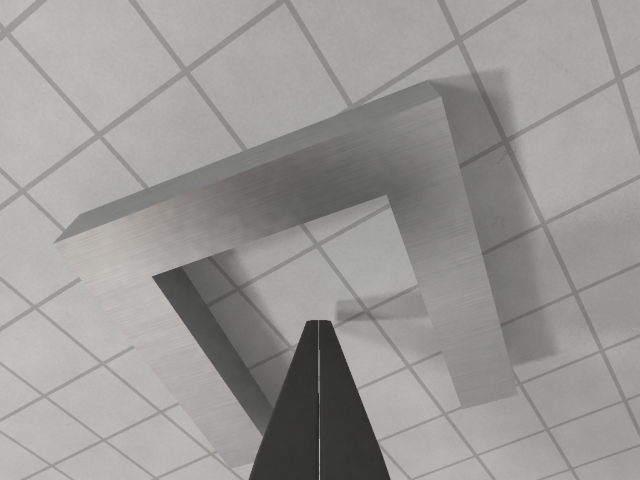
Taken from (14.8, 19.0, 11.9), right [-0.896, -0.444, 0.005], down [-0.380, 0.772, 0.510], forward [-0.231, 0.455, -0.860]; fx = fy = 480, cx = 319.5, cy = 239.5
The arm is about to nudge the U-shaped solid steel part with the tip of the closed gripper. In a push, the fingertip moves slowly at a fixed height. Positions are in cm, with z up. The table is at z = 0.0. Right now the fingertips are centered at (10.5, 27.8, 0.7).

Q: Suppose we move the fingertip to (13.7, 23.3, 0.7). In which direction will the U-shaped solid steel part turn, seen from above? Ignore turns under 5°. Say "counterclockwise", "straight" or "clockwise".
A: straight

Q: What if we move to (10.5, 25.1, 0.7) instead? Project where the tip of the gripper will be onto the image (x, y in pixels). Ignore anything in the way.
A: (361, 262)

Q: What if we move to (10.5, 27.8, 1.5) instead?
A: (318, 348)
